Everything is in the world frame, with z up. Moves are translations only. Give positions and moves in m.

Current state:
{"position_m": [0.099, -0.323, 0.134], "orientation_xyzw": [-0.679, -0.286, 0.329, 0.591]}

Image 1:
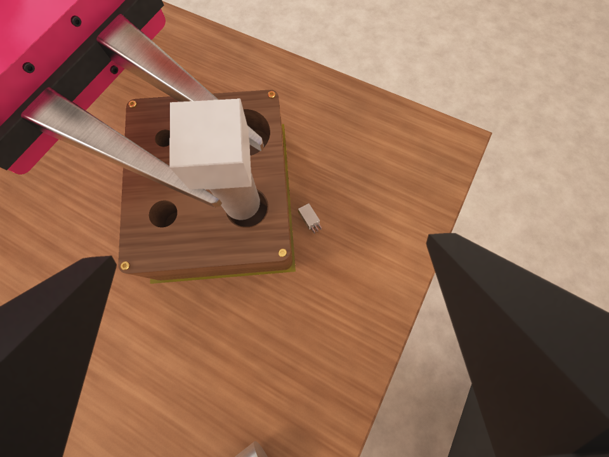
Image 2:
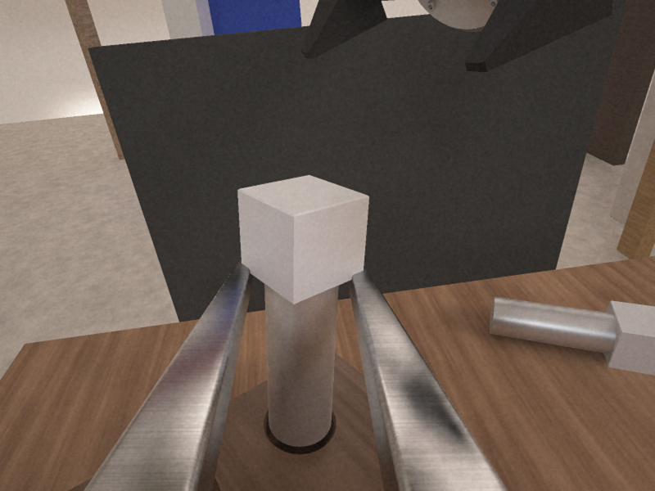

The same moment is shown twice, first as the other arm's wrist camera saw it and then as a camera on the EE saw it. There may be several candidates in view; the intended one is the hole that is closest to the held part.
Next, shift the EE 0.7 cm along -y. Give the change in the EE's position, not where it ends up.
[0.000, -0.007, 0.000]
